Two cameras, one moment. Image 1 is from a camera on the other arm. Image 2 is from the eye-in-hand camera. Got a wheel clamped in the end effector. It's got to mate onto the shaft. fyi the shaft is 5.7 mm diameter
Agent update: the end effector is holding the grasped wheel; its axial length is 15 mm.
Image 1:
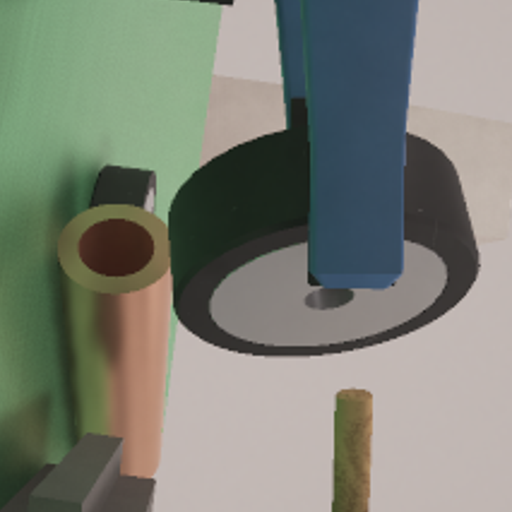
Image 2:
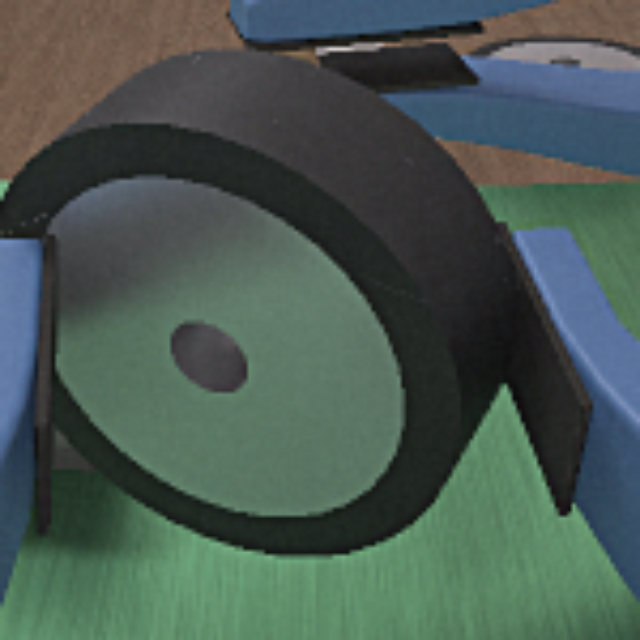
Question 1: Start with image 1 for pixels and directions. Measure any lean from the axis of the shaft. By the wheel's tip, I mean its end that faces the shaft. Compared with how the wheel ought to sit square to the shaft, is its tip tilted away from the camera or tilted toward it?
Toward it

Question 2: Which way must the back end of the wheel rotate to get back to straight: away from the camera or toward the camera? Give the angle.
Toward the camera, 31.9°

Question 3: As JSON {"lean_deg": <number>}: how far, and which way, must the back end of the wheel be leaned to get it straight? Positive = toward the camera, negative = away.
{"lean_deg": 31.9}

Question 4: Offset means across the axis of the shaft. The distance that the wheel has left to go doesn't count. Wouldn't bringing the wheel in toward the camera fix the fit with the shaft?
Yes

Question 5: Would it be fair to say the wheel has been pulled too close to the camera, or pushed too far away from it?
pushed

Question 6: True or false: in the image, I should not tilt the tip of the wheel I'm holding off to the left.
False

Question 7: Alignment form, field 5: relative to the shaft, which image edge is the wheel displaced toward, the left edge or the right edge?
Left edge
